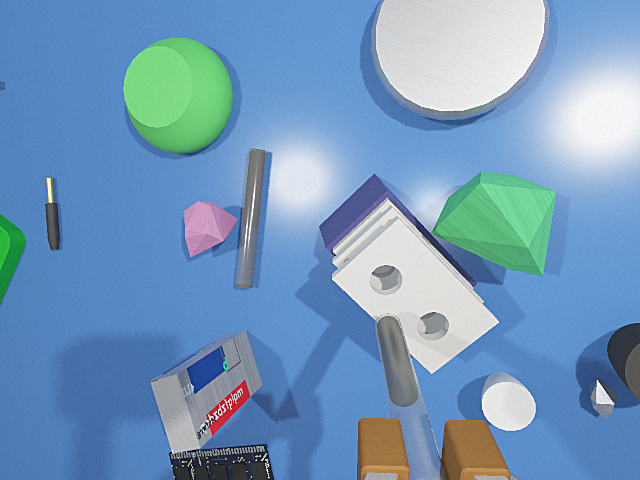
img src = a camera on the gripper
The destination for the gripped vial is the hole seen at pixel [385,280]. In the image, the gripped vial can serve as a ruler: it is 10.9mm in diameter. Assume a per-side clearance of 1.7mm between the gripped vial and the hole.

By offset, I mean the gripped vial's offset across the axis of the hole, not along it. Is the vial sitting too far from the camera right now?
Yes
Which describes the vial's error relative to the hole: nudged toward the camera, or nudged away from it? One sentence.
It's nudged away from the camera.
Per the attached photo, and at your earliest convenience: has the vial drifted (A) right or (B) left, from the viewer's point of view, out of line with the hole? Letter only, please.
B
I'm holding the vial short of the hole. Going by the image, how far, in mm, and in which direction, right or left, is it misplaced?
3.9 mm, left
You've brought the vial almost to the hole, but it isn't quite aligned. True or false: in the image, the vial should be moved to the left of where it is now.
False
